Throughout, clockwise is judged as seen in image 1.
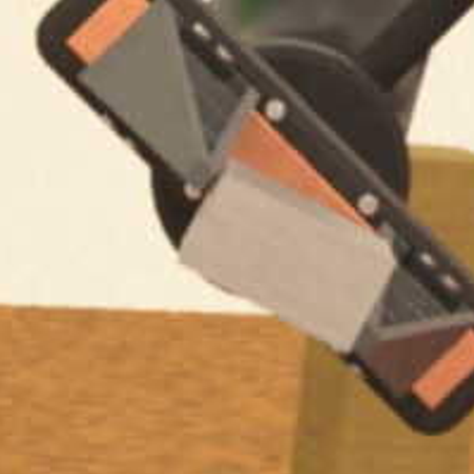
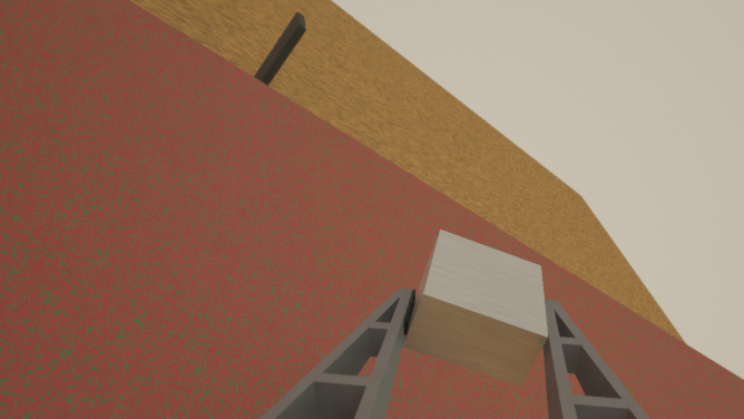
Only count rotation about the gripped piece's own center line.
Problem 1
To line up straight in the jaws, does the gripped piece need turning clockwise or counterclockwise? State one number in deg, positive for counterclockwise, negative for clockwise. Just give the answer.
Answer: -17
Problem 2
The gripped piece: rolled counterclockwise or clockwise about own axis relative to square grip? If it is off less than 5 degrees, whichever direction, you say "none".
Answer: counterclockwise
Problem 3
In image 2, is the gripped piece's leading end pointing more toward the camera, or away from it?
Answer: away
